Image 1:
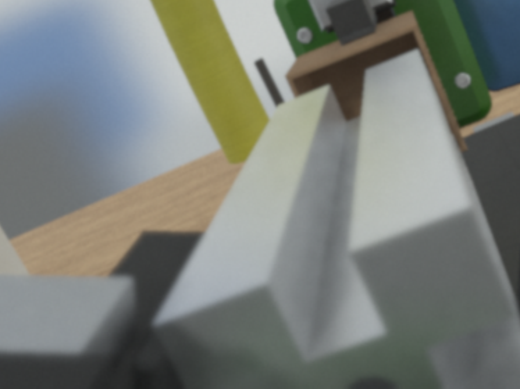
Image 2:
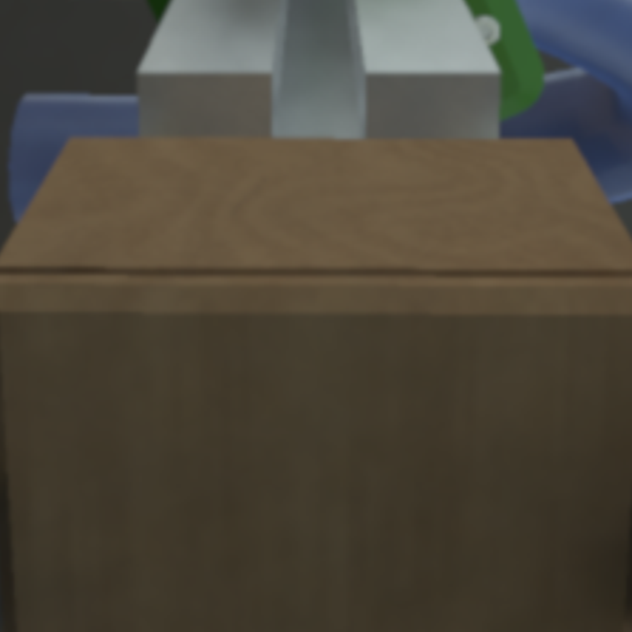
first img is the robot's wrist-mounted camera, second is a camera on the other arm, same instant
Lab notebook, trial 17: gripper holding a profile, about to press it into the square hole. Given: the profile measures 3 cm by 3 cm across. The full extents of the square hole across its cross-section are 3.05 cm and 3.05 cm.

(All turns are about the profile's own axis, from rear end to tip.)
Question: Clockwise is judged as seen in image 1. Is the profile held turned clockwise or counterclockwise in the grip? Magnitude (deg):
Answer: 24 deg counterclockwise
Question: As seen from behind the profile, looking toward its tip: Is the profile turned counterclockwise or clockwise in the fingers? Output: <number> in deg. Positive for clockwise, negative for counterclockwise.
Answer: -24
